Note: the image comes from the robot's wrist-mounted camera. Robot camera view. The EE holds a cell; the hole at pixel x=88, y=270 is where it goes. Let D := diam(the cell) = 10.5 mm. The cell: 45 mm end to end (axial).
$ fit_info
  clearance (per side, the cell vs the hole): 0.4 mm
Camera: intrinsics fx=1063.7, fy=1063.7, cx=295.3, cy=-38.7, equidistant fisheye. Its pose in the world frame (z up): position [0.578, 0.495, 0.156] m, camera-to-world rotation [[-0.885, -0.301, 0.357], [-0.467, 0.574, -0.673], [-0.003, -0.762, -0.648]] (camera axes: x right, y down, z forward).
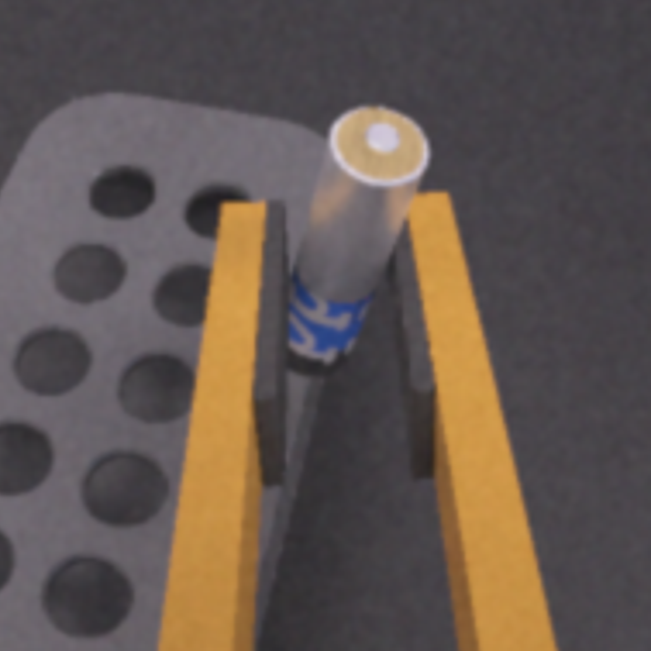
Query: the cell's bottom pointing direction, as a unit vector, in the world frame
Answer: [0.14, 0.07, -0.99]
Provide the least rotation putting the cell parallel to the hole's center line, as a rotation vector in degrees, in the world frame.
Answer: [-4, 8, 0]
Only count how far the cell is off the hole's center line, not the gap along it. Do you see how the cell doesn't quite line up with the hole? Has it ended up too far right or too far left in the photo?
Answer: It's ended up too far right.
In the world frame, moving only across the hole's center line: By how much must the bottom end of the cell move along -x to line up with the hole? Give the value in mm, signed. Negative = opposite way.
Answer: -39.3
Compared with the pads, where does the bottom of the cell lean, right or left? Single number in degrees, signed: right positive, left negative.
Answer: -12
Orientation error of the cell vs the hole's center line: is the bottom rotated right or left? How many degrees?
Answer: Left, 9°
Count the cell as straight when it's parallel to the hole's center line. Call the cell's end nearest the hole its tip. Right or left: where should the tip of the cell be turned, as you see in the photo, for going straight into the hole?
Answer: right
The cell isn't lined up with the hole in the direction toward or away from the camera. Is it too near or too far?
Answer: Too near
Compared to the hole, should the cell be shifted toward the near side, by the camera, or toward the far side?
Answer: Toward the far side, 25.1 mm.
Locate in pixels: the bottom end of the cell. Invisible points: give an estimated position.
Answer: (310, 345)
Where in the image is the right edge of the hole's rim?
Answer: (123, 266)
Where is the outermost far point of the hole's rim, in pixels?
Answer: (85, 242)
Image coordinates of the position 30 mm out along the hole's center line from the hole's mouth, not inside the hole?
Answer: (55, 149)
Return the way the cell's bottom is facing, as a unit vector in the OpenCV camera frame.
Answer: [-0.15, 0.75, 0.64]
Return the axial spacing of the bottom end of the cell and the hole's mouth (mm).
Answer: 11.3 mm
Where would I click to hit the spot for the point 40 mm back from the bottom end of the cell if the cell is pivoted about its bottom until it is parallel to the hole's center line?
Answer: (314, 163)
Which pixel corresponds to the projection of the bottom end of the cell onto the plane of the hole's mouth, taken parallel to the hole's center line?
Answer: (310, 382)
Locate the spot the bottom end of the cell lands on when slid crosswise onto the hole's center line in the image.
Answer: (76, 229)
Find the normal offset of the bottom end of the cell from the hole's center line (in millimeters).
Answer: 39.4 mm
